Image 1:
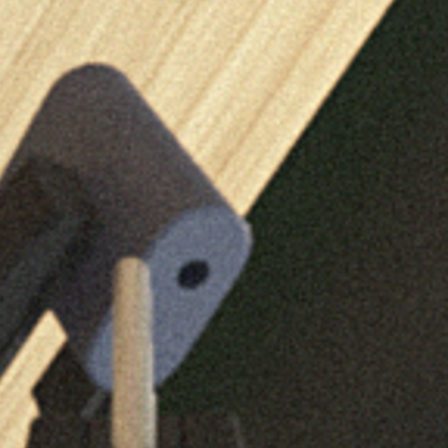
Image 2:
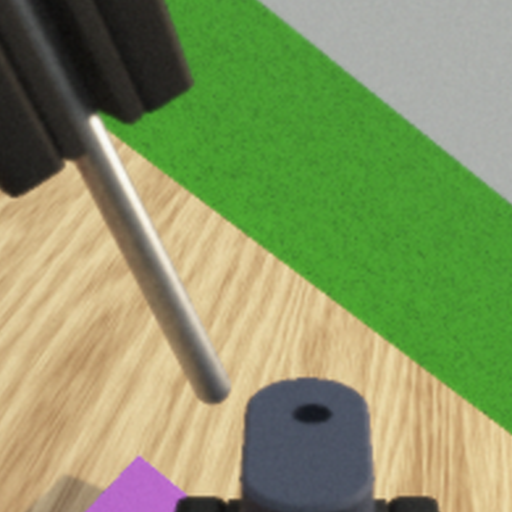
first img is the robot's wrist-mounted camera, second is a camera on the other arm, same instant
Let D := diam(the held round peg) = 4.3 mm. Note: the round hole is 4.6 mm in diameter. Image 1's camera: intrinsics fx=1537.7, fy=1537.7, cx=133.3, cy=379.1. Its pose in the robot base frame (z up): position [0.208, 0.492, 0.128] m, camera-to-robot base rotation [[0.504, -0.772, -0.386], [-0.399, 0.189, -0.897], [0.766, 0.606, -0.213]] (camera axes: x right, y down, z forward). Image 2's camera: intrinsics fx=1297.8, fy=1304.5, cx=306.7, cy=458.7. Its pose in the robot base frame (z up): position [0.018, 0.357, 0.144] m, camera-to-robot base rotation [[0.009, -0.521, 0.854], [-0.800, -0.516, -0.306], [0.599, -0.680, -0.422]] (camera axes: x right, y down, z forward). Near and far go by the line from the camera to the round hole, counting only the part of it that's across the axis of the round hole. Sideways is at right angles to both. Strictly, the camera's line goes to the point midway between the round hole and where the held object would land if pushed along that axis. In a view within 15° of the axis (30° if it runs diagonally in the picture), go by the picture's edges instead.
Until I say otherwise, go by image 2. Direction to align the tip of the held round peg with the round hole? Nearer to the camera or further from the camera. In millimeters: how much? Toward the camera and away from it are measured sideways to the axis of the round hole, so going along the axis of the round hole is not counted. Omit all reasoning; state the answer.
0 mm
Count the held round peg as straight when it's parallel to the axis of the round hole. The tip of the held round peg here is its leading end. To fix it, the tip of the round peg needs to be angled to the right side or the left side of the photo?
It needs to be angled to the left side.
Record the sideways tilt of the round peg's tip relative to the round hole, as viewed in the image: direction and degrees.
Right, 20.1°
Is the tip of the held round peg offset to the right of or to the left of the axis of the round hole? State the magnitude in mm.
11 mm left
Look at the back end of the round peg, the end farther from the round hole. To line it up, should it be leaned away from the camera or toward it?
Away
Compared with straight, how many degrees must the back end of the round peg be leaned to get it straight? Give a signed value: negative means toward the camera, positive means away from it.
+8.4°
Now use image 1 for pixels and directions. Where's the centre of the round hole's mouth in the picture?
(193, 274)
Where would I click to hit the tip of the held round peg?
(131, 265)
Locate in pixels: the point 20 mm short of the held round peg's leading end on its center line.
(132, 365)
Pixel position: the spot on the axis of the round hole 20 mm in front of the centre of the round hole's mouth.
(262, 369)
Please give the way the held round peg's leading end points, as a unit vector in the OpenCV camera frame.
[-0.01, -0.60, 0.80]
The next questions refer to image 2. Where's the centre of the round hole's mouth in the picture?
(311, 413)
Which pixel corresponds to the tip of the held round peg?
(219, 400)
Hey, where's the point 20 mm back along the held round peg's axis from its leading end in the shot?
(146, 256)
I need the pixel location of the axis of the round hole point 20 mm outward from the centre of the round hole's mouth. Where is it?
(312, 249)
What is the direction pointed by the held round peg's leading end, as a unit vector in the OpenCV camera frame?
[0.34, 0.71, 0.61]
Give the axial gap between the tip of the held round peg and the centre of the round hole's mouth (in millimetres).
2
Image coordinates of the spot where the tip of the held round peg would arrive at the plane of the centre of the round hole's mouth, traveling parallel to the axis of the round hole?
(219, 415)
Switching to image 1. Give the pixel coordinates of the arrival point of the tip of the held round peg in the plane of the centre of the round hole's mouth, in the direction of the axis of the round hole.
(125, 256)
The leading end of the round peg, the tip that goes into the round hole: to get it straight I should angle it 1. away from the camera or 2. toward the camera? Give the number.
2
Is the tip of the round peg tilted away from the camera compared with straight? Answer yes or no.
yes
